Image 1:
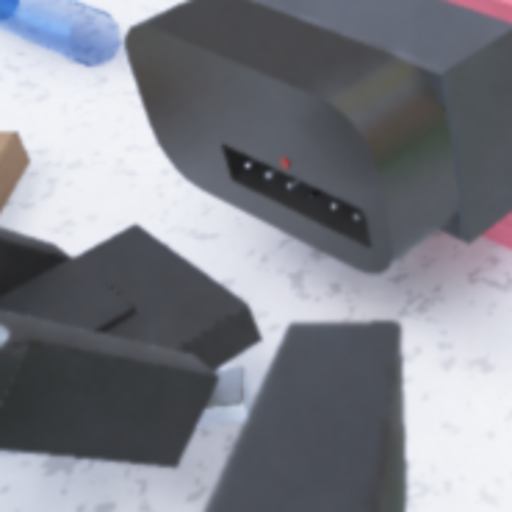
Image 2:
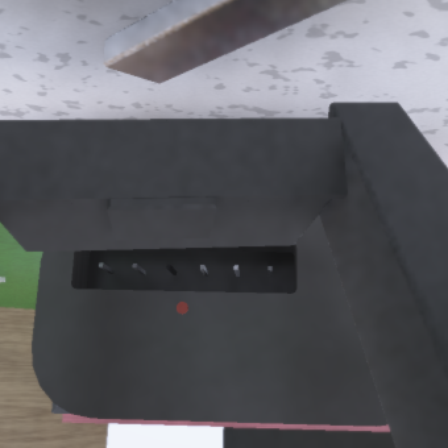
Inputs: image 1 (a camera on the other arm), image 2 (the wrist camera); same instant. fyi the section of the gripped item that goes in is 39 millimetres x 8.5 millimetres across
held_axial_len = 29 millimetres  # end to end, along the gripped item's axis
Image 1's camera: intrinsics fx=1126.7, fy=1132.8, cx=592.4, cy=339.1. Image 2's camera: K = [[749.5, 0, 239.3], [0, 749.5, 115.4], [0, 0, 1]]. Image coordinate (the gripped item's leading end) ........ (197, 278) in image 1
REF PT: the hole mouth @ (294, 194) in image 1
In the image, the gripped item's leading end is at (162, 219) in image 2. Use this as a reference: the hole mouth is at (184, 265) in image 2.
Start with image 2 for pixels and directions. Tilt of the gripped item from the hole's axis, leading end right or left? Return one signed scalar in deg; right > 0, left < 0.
-7
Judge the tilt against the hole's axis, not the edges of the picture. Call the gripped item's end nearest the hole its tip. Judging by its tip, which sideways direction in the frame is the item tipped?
Left
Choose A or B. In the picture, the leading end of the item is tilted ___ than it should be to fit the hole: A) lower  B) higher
A
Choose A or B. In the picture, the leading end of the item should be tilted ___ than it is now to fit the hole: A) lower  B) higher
B
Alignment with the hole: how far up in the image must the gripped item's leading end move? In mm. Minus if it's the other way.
-3.4
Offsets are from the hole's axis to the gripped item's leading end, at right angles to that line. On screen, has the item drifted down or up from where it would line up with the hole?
Up
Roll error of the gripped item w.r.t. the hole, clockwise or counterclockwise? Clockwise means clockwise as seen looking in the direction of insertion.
counterclockwise
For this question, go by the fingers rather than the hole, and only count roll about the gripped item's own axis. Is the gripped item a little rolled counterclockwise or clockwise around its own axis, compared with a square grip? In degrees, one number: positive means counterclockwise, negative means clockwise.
0
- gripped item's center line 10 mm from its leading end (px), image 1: (147, 308)
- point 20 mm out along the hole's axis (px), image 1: (210, 248)
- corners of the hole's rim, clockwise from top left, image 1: (220, 142), (364, 210), (372, 249), (231, 180)
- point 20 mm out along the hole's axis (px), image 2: (170, 248)
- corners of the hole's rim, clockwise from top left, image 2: (75, 238), (296, 242), (297, 293), (70, 288)
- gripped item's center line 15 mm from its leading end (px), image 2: (162, 192)
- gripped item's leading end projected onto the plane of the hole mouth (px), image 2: (180, 246)
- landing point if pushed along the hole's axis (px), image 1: (300, 210)
